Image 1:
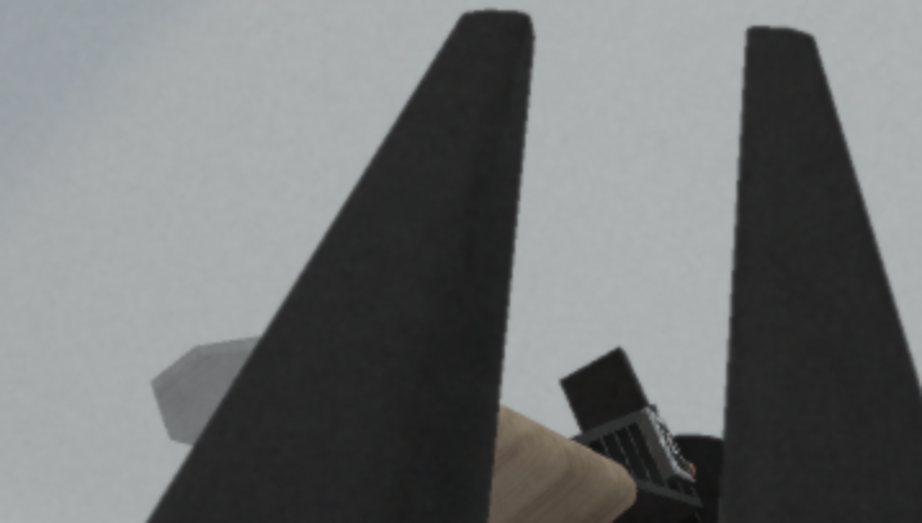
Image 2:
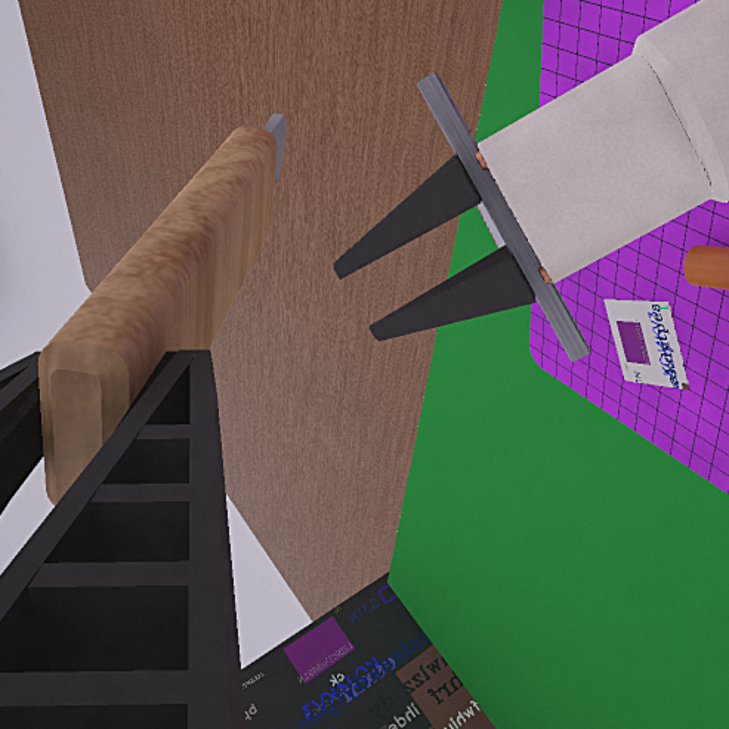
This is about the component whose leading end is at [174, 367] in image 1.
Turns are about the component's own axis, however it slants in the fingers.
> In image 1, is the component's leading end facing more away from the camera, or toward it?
toward
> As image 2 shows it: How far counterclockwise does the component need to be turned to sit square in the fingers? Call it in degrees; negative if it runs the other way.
10
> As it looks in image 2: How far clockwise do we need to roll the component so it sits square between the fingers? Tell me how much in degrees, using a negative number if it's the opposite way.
-10
